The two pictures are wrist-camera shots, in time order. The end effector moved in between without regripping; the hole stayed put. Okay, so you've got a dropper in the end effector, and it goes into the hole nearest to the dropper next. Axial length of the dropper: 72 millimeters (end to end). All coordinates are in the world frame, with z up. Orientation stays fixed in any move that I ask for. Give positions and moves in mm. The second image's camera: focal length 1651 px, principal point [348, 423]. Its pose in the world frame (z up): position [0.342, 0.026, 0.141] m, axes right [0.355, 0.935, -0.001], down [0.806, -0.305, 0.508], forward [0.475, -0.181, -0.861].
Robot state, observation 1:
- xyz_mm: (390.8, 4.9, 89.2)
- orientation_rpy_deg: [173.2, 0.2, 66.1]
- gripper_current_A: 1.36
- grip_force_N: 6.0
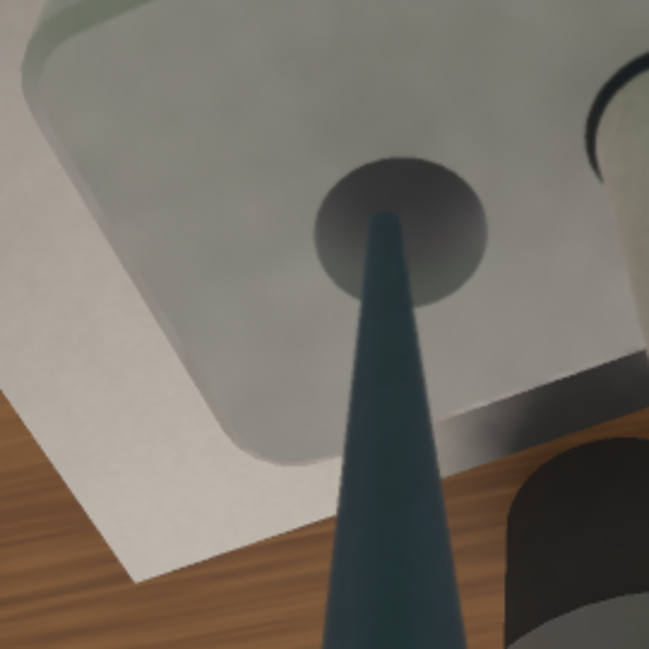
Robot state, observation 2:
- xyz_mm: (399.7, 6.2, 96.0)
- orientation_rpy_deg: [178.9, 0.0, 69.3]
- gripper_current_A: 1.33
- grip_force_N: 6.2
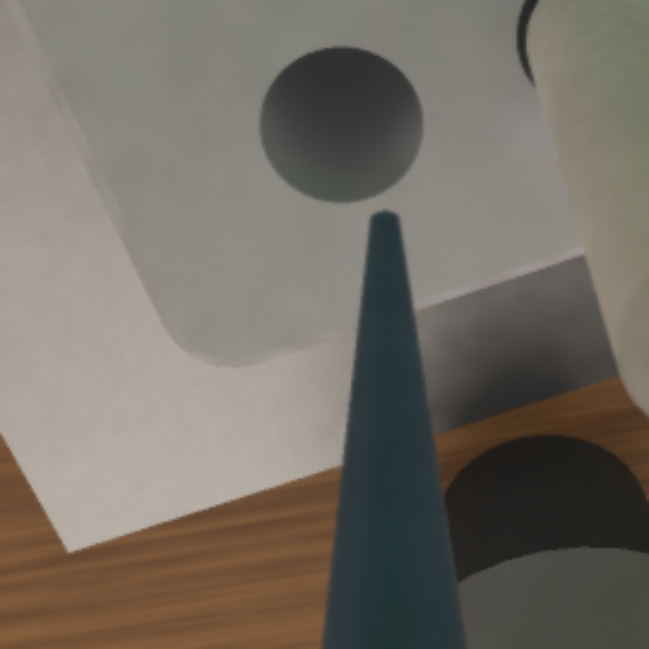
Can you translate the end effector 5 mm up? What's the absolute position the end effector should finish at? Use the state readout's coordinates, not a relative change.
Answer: (399.7, 6.2, 101.0)

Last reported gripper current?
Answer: 1.33 A
